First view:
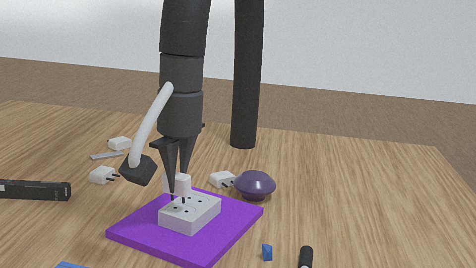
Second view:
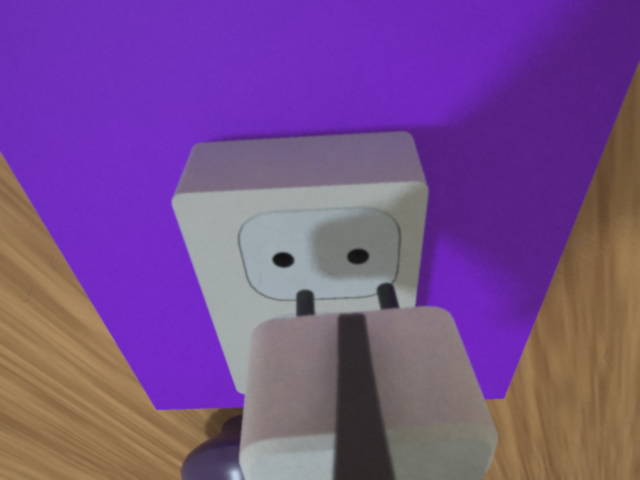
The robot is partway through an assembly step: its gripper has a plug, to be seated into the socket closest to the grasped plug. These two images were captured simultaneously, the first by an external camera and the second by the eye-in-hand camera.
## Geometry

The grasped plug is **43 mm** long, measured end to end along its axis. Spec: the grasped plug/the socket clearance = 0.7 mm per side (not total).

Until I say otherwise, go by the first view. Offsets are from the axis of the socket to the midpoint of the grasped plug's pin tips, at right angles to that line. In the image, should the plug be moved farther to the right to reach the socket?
Yes
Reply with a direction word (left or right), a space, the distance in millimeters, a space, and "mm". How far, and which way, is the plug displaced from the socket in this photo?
left 5 mm
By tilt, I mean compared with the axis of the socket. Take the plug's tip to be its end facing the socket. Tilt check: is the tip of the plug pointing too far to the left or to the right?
right
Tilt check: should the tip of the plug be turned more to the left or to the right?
left
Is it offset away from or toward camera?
Away
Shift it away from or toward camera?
Toward
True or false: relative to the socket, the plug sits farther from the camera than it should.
True
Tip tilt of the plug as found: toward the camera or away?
As found, the tip is tilted 3° away from the camera.
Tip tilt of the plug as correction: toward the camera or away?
As correction, the tip should be tilted 3° toward the camera.
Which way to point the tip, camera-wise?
Toward the camera.
